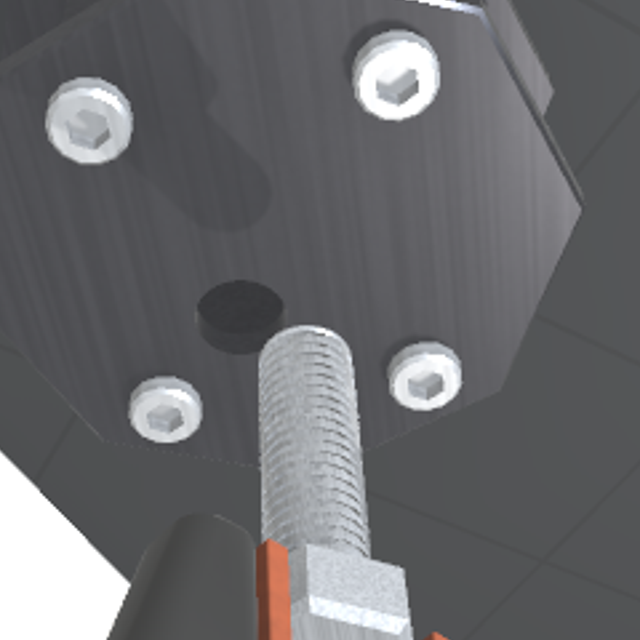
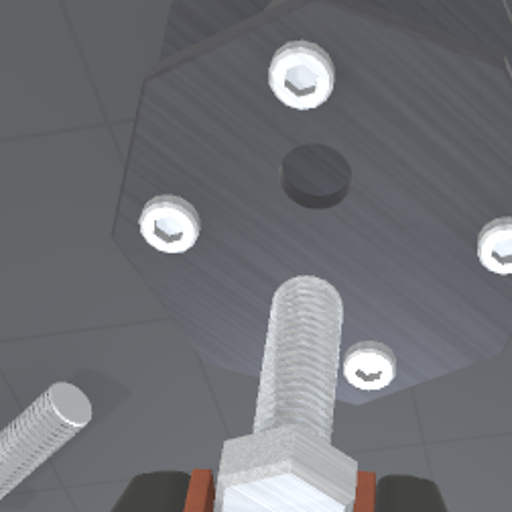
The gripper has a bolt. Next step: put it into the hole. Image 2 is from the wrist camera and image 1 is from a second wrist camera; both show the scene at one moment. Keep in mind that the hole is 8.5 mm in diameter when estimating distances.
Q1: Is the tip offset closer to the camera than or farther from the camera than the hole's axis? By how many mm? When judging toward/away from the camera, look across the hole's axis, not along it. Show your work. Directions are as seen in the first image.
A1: The first image: tip at x=305, y=360, hole at x=240, y=318
The second image: tip at x=308, y=303, hole at x=315, y=177
Let g be the gap along the axis, d the offset away from the first image's camera, and s the offset to the right in the first image
s ≈ 5.4 mm
In the first image it looks 3.5 mm out along the axis: 0.61 g + 0.79 d - 0.02 s = 3.5
In the second image it looks 13.6 mm out along the axis: 0.51 g - 0.54 d + 0.67 s = 13.6
Solving: g = 13.4 mm, d = -5.8 mm
=> Closer, 5.8 mm
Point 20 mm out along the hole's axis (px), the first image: x=243, y=468
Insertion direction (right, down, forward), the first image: [-0.02, -0.74, 0.67]
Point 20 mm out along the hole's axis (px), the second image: x=302, y=278
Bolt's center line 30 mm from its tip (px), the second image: x=284, y=494
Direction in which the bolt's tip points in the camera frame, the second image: [0.01, -0.71, 0.70]
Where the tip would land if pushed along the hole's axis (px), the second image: x=316, y=236
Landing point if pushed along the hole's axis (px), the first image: x=299, y=263
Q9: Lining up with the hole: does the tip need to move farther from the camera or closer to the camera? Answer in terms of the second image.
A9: Closer
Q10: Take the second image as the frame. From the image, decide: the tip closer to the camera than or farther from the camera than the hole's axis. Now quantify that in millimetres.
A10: Farther, 7.8 mm
